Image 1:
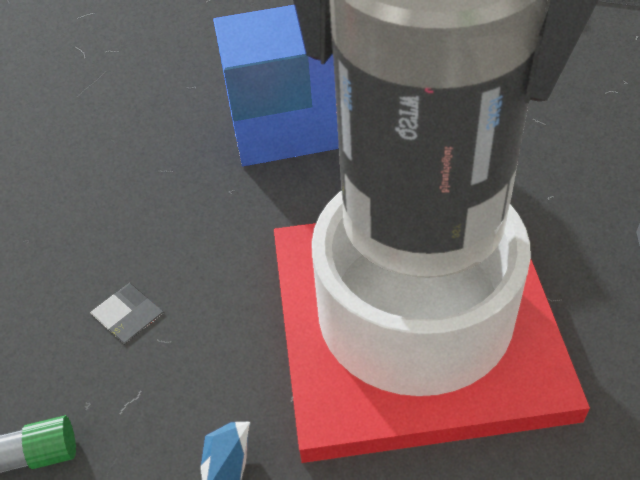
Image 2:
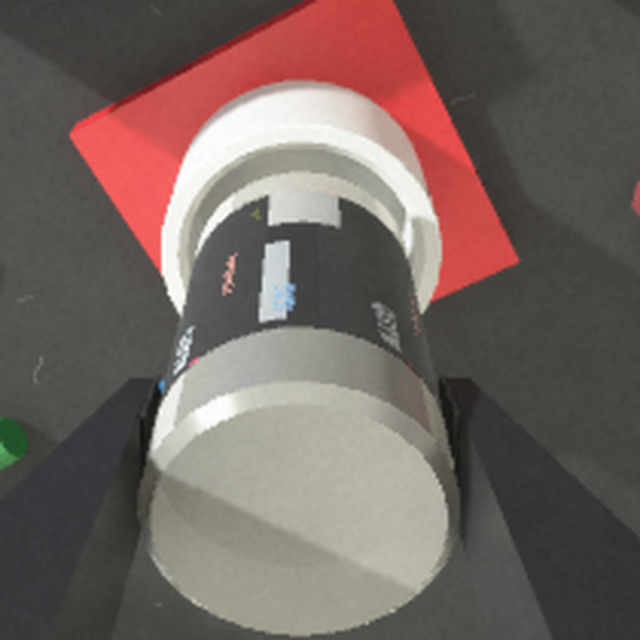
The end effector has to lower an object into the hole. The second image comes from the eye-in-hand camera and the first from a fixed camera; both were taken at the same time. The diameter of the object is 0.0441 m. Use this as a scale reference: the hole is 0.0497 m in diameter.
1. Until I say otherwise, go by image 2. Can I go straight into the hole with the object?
Yes. It's lined up and straight, so slide it straight in.
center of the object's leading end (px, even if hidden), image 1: (423, 218)
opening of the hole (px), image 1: (419, 241)
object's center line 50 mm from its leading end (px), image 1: (432, 70)
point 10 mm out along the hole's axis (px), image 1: (421, 217)
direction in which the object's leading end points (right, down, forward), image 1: [0.06, 0.65, 0.76]
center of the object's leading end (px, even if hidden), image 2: (302, 267)
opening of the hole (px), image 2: (301, 259)
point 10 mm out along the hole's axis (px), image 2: (301, 280)
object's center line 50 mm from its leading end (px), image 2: (300, 406)
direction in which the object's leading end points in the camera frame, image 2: [0.01, -0.43, 0.90]
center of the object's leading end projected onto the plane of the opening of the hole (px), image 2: (301, 251)
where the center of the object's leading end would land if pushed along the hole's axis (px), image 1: (422, 236)

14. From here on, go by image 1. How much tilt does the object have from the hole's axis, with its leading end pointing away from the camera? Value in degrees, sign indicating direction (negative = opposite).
0
